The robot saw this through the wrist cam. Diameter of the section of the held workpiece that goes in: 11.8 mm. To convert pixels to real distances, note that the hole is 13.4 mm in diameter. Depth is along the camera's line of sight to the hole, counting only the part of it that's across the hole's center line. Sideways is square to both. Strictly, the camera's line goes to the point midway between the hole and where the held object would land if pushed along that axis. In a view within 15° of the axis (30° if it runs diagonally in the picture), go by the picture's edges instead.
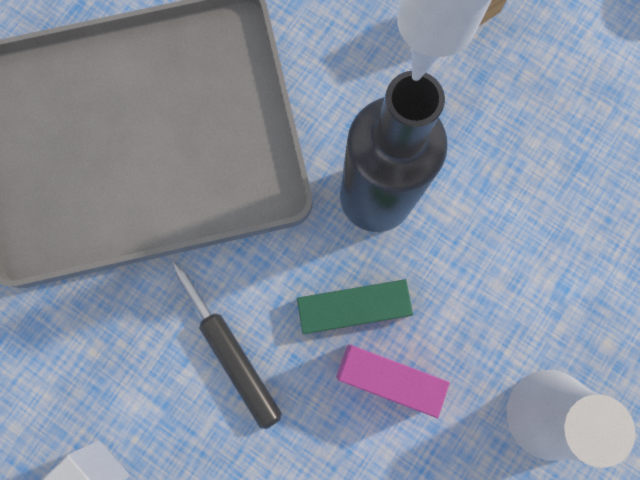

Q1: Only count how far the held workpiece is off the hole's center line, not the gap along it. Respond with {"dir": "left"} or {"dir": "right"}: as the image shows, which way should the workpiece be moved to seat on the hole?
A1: {"dir": "right"}

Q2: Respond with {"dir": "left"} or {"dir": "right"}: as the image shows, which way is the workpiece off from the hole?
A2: {"dir": "left"}

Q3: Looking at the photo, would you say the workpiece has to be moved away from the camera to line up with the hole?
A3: No
